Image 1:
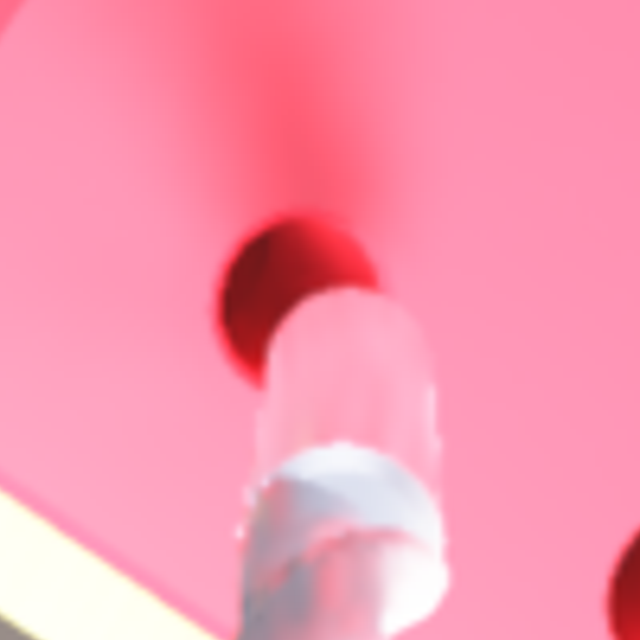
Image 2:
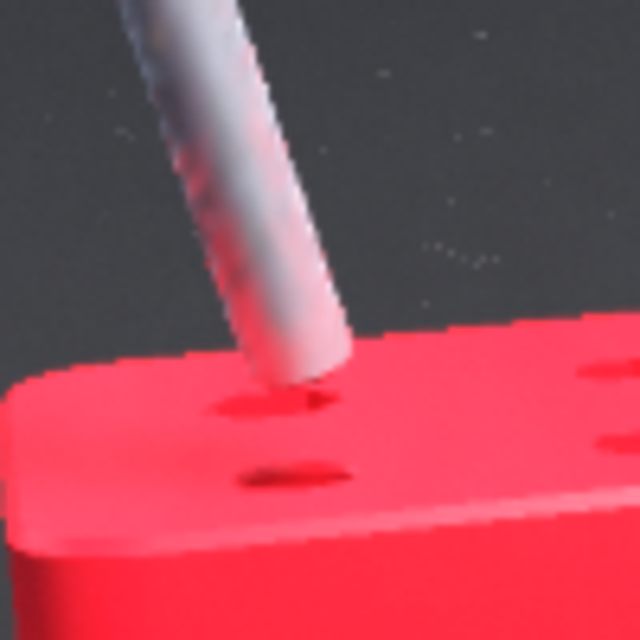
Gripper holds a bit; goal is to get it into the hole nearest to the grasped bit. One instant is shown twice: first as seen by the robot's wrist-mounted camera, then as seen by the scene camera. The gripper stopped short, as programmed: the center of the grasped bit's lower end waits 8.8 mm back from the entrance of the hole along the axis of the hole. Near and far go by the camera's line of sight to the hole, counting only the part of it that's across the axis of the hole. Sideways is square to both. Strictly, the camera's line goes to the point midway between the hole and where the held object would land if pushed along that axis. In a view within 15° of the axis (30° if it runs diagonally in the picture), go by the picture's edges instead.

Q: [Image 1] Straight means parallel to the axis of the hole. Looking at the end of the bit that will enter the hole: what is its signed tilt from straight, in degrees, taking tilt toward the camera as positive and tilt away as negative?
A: -15°

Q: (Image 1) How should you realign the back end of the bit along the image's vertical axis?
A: Tilt it up

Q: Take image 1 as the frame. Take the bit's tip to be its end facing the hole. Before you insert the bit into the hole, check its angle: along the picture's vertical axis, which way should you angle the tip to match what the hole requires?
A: Down

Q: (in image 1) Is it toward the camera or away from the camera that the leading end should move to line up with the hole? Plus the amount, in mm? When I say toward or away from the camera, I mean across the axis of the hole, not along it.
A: toward, 1.1 mm

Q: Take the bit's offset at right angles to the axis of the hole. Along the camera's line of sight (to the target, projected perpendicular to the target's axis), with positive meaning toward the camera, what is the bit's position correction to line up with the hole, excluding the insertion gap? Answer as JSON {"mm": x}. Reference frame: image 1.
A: {"mm": 1.1}
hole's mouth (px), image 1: [301, 304]
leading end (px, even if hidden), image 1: [350, 368]
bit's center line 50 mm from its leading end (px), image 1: [339, 593]
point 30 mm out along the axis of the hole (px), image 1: [476, 394]
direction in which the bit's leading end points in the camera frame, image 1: [0.03, -0.31, 0.95]
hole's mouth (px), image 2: [296, 475]
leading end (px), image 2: [304, 370]
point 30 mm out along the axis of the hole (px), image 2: [260, 105]
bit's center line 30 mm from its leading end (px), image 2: [186, 30]
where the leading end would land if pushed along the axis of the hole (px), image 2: [314, 478]
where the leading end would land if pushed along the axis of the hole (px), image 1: [304, 343]

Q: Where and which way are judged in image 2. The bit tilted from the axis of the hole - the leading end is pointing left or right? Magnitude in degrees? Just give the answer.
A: right, 13°

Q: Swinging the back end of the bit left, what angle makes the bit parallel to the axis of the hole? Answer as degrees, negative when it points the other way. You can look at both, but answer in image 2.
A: -13

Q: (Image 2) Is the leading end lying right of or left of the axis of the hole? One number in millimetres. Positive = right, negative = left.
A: 1.4

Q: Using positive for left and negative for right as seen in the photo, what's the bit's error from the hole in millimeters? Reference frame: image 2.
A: -1.4 mm
